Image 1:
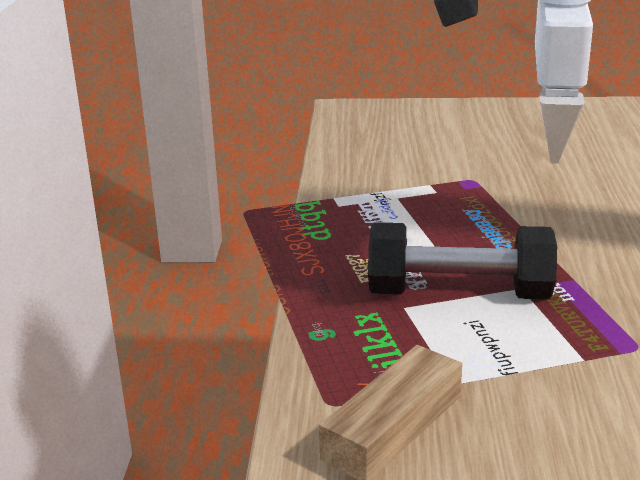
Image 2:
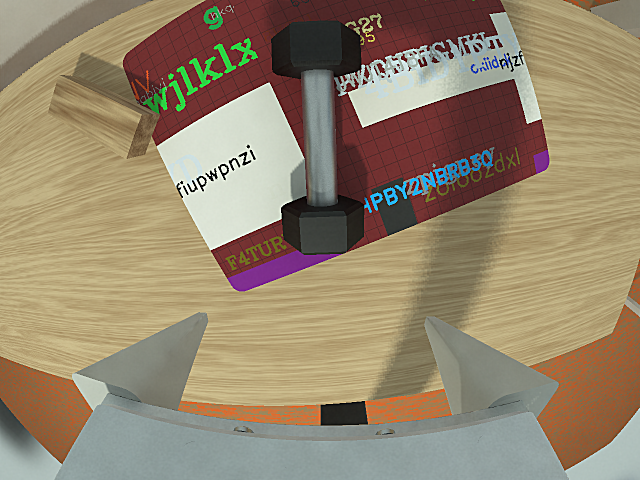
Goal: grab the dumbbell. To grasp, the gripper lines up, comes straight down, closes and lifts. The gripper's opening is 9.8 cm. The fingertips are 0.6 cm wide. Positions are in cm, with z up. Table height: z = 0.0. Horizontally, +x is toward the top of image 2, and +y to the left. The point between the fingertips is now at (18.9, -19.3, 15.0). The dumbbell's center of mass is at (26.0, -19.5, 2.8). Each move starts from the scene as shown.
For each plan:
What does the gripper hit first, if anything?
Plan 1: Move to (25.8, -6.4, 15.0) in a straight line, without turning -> Nothing
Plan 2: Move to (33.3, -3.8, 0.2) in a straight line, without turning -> The wooden block
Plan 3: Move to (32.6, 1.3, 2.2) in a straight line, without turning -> The wooden block
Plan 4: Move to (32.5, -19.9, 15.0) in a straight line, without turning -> Nothing
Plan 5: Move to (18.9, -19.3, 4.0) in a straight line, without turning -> Nothing
